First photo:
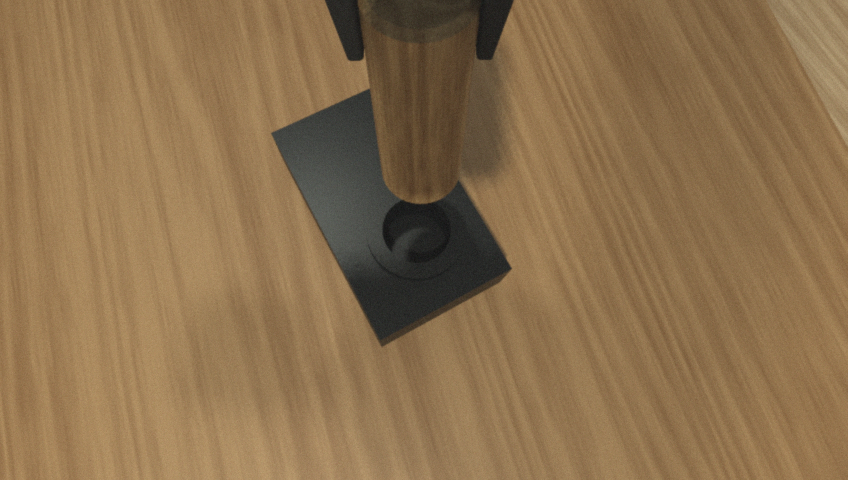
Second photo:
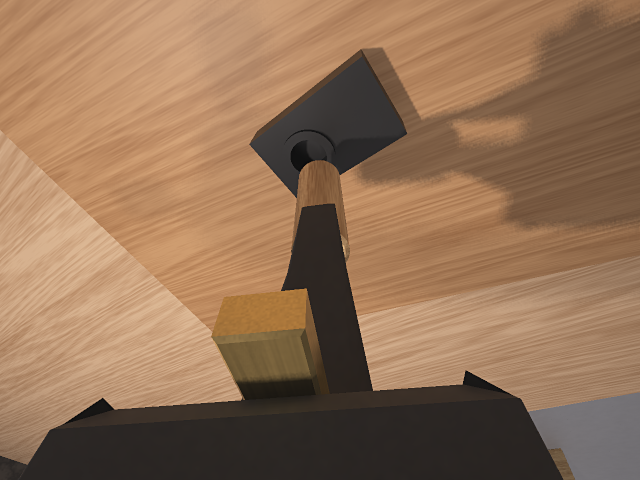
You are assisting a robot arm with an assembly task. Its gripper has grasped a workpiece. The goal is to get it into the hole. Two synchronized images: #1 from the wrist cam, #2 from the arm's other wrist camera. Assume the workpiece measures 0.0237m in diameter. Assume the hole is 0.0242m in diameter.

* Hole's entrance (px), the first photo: (416, 229)
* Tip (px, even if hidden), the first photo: (420, 170)
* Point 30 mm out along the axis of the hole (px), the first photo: (420, 199)
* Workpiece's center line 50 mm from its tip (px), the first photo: (420, 62)
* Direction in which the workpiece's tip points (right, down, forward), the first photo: [0.00, 0.37, 0.93]
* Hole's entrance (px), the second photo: (308, 157)
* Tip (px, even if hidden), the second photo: (319, 178)
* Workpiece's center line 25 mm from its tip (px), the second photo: (319, 199)
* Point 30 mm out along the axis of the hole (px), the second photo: (303, 180)
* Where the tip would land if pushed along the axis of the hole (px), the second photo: (322, 156)
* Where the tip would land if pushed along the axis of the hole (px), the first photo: (416, 204)
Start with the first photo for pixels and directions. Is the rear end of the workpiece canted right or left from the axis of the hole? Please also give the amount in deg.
Left, 4°
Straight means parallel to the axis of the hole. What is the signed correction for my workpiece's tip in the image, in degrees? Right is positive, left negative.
-4°
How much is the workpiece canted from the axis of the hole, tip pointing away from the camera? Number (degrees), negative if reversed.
-5
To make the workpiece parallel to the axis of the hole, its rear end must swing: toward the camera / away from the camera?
Toward
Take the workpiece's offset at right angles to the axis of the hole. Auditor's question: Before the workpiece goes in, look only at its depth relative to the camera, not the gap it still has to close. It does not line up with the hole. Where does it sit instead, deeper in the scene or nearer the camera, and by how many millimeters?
Deeper in the scene, 9.5 mm
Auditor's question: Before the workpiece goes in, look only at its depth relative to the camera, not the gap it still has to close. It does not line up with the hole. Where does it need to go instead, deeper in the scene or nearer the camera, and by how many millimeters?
Nearer the camera, 9.5 mm
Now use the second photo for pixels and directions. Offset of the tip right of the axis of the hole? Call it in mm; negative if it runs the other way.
9.1
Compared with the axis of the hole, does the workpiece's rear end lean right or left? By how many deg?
Right, 4°
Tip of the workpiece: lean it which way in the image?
Right
